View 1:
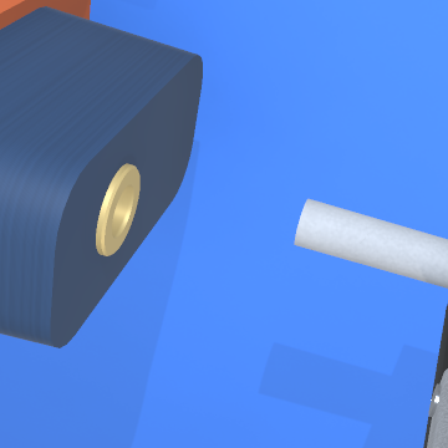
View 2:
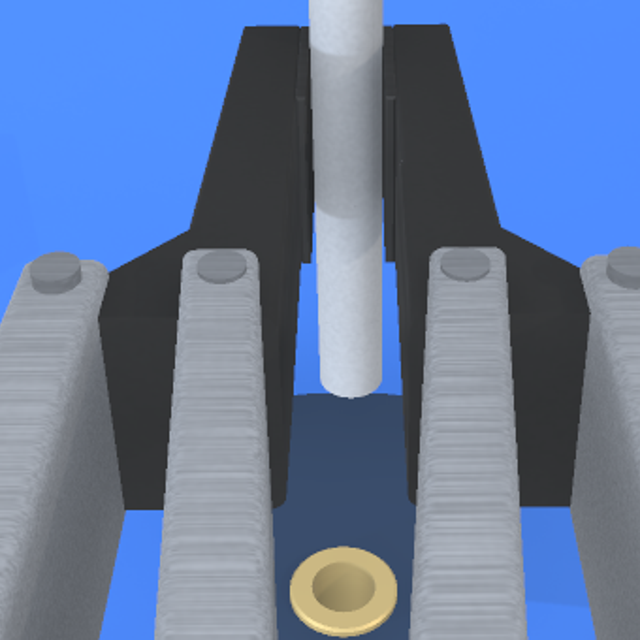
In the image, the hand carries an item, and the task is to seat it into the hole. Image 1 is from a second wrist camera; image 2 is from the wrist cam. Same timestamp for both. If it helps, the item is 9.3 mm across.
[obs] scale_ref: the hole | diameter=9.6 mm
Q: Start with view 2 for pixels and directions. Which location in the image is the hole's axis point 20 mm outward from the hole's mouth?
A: (344, 486)
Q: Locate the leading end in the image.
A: (351, 376)
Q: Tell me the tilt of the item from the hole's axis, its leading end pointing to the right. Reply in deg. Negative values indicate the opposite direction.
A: 1
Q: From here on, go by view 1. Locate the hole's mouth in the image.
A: (123, 211)
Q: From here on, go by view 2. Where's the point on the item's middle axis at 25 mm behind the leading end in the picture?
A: (349, 239)
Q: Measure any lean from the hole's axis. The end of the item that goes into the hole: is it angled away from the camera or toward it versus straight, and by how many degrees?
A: Away from the camera, 2°
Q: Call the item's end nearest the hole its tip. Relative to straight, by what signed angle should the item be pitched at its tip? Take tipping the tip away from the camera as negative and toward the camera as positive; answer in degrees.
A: +2°
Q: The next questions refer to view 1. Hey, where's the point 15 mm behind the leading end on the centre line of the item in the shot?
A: (377, 243)
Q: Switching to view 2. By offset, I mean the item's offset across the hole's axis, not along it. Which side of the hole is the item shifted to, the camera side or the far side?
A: The far side, 14.5 mm.
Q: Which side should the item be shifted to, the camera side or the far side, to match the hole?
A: The camera side, 14.5 mm.
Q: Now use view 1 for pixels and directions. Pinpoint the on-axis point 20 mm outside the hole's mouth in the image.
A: (240, 244)
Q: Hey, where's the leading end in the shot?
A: (301, 221)
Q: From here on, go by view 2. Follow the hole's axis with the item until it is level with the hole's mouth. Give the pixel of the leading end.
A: (349, 514)
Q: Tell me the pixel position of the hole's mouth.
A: (343, 586)
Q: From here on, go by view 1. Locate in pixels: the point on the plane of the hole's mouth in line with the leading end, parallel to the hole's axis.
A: (152, 178)
